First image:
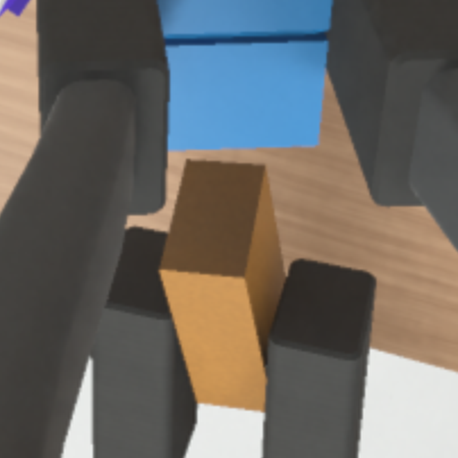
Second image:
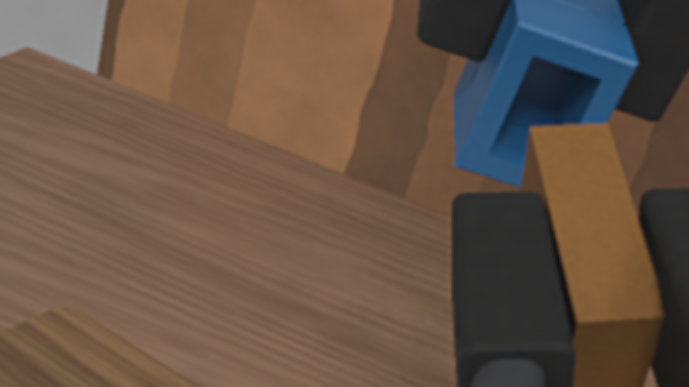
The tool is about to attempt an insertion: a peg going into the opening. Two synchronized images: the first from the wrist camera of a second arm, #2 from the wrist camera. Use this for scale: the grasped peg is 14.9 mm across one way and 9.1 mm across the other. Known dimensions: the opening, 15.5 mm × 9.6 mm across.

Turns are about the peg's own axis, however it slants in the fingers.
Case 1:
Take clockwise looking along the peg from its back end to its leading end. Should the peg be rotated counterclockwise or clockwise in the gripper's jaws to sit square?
counterclockwise

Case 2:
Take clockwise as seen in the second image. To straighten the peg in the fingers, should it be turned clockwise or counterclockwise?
counterclockwise

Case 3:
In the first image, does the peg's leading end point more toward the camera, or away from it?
toward

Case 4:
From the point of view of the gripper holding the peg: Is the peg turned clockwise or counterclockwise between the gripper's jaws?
clockwise
